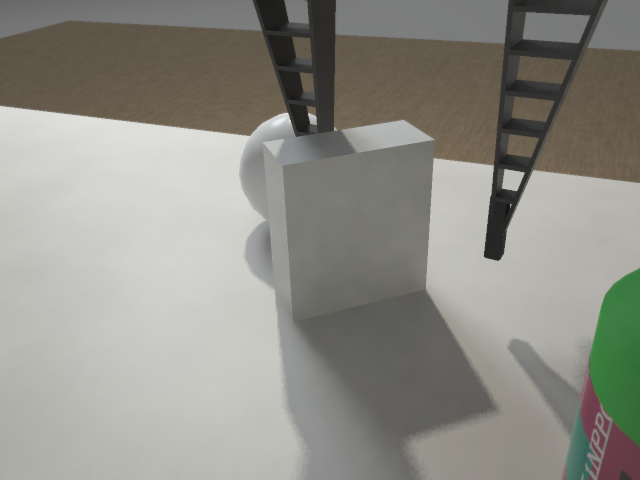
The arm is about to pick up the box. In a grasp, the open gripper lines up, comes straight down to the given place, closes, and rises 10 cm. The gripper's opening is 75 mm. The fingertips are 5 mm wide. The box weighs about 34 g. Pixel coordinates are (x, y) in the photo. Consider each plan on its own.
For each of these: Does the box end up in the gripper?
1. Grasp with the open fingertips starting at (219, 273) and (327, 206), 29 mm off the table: No.
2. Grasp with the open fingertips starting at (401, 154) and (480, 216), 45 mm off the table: No.
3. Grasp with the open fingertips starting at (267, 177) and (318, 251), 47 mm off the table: Yes.
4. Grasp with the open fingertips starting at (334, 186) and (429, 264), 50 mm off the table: No.
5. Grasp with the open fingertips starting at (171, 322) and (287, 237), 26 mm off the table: No.
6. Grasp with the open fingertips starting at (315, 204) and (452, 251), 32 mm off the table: Yes.
